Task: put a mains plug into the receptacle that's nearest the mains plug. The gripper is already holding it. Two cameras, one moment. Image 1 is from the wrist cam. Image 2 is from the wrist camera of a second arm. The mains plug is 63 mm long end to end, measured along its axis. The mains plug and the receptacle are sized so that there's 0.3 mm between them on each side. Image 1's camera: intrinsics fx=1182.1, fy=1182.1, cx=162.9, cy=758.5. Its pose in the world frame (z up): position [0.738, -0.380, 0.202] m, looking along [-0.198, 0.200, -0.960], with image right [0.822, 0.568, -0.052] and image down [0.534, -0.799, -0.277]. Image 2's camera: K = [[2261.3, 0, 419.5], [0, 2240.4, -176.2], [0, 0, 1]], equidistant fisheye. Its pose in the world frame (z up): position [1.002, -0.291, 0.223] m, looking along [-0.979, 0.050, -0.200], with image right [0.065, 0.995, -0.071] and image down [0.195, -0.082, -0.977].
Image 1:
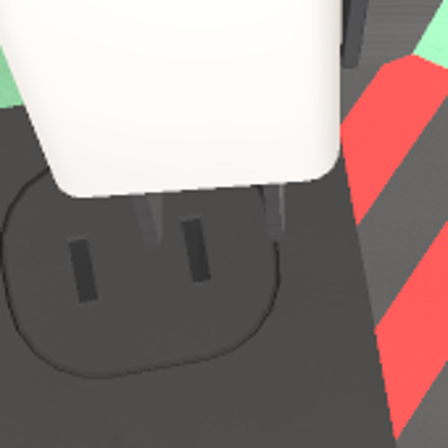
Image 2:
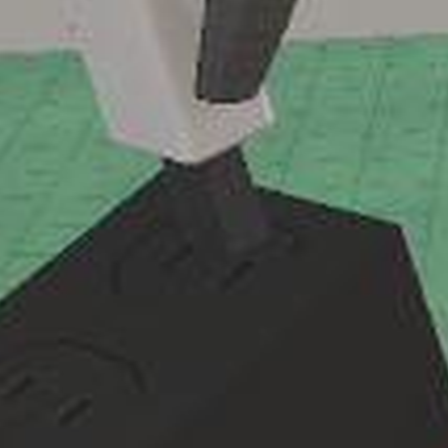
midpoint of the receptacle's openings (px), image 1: [139, 259]
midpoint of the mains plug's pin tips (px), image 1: [215, 217]
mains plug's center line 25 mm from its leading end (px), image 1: [185, 55]
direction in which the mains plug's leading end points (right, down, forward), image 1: [0.14, 0.09, 0.99]
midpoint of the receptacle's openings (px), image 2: [205, 262]
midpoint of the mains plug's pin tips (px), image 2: [229, 238]
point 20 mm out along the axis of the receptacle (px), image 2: [164, 157]
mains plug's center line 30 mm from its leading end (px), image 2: [167, 58]
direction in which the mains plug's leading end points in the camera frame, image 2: [0.27, 0.93, 0.23]
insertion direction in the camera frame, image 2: [0.26, 0.88, 0.40]
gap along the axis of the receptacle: 7 mm
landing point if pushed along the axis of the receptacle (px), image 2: [242, 273]
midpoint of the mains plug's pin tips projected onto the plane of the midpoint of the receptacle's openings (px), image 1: [212, 245]
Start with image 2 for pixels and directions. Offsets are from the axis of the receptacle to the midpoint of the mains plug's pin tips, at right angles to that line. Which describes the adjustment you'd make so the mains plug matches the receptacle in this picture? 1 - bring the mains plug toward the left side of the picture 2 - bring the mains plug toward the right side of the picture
1
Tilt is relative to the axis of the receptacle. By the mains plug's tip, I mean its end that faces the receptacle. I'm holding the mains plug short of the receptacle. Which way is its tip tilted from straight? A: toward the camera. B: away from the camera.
A
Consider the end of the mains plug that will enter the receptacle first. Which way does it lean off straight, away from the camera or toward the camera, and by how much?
Toward the camera, 10°
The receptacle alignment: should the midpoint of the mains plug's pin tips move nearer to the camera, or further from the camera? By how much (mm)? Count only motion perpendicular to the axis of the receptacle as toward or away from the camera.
further, 7 mm
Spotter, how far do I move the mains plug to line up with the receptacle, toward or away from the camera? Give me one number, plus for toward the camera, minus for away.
-7 mm
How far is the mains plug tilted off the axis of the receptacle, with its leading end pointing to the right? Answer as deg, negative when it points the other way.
-2
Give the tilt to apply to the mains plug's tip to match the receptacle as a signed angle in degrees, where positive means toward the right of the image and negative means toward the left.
+2°
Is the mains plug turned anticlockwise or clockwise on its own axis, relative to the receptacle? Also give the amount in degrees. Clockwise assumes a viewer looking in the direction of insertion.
clockwise, 10°
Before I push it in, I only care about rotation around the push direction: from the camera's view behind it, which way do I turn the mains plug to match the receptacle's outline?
Counterclockwise
